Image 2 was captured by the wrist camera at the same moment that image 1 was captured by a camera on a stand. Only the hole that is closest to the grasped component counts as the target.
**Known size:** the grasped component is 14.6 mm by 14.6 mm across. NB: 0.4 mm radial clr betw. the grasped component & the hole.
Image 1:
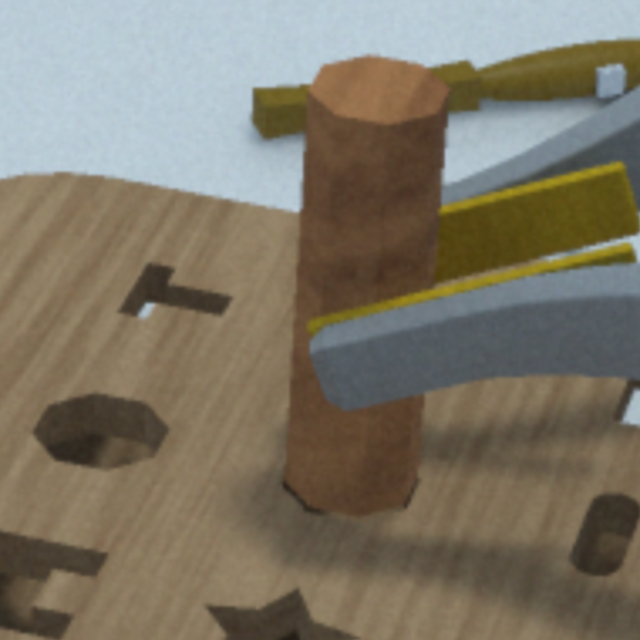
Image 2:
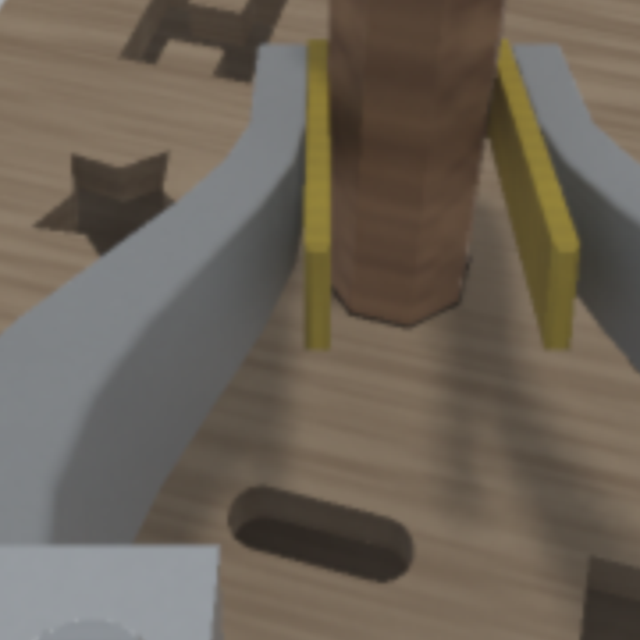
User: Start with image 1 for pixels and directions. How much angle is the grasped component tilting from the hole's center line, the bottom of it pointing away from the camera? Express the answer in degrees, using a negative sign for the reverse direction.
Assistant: -1
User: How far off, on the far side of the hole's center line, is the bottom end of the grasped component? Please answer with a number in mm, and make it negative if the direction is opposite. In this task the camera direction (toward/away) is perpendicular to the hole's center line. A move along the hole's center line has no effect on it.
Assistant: 0.0
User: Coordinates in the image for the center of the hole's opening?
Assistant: (350, 481)
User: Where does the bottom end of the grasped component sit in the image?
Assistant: (351, 478)
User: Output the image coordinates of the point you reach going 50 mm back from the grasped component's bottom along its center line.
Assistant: (378, 103)
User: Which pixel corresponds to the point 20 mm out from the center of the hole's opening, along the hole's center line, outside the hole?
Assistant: (360, 338)
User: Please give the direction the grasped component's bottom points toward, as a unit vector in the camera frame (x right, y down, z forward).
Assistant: [-0.06, 0.81, 0.58]
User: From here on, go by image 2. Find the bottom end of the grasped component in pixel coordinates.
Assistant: (395, 262)
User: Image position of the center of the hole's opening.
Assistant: (395, 264)
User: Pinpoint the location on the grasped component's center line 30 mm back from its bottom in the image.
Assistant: (414, 57)
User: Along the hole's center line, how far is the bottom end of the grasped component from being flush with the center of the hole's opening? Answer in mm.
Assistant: 0.5 mm
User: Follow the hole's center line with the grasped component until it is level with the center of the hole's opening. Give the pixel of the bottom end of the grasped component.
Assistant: (395, 265)
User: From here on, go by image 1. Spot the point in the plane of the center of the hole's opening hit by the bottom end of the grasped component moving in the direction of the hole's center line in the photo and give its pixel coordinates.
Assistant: (351, 481)
